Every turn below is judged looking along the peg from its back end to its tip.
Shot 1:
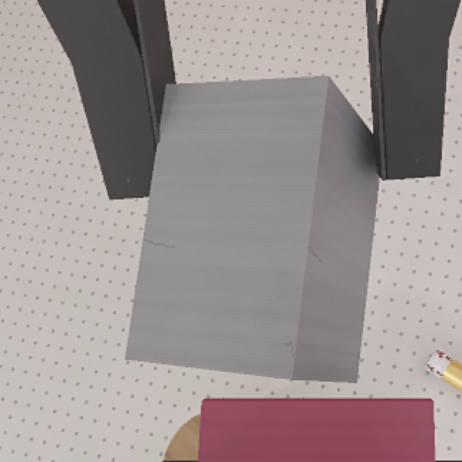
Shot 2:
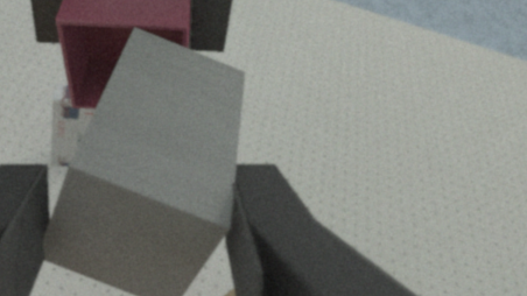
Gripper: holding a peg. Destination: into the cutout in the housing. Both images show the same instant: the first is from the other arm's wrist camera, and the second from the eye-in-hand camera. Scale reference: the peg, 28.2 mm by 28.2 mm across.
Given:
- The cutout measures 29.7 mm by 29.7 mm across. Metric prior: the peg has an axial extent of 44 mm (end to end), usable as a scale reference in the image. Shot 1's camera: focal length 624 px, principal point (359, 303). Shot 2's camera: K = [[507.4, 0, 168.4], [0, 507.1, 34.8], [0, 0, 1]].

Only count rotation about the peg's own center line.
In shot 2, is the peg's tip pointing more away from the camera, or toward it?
away

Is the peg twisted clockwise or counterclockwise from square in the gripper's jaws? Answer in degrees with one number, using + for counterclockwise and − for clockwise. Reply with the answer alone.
-19.2

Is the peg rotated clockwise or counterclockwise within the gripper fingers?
clockwise
